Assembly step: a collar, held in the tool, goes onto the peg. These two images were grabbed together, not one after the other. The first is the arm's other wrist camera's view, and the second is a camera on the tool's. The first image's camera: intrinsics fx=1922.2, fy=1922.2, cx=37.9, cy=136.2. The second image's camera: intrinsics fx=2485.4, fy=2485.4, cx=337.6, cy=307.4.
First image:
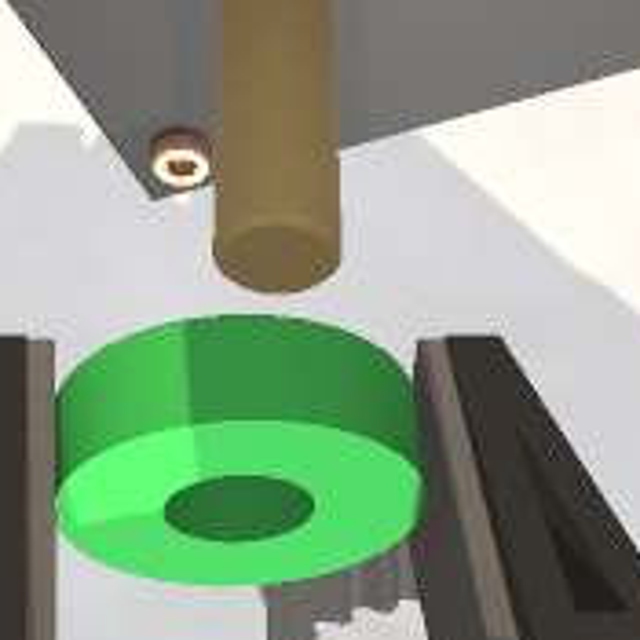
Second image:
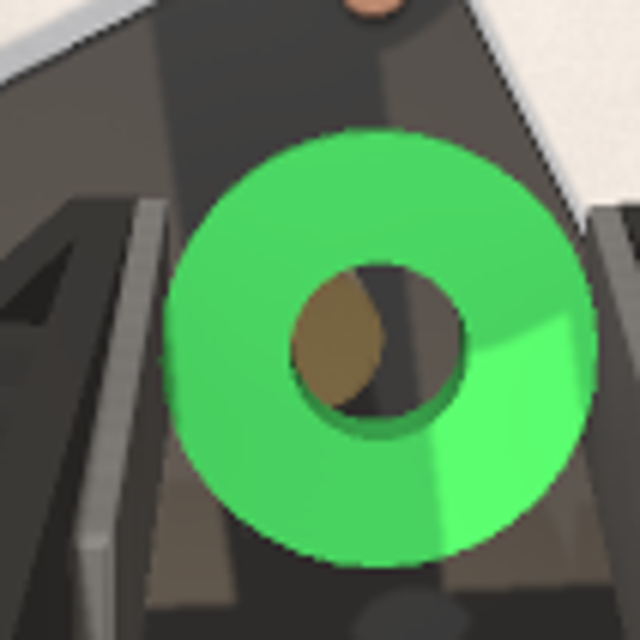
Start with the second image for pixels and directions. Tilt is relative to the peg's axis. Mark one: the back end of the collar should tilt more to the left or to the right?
right
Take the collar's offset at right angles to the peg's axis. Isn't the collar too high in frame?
Yes
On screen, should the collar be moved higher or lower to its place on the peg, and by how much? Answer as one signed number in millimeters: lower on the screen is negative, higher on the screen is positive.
-2.4 mm
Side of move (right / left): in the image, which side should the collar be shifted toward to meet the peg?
Left
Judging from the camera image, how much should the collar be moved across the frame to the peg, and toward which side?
2.9 mm toward the left
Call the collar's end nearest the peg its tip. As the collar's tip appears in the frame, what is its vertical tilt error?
Tip tilted down
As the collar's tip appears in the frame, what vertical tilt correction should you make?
Tip tilted up
